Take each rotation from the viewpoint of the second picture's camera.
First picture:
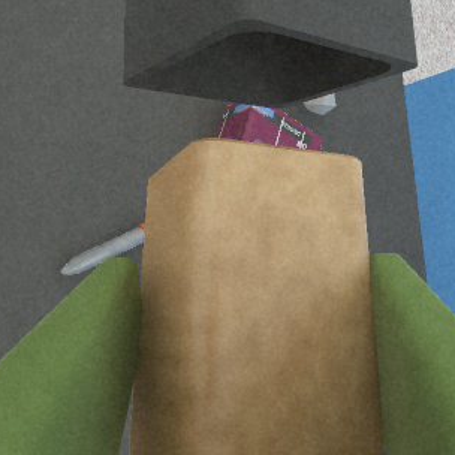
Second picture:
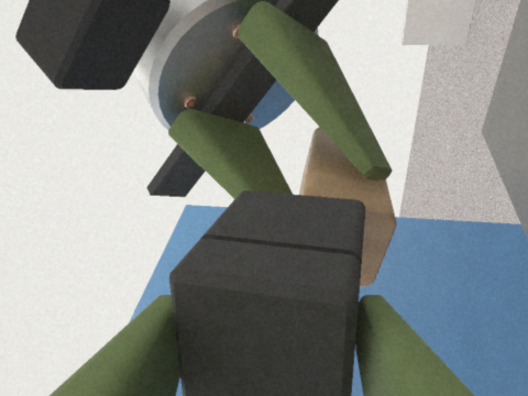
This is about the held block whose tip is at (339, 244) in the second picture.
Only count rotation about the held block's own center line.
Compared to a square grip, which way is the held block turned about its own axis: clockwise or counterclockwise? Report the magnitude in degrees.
counterclockwise, 26.7°
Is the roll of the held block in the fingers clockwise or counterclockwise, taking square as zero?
counterclockwise
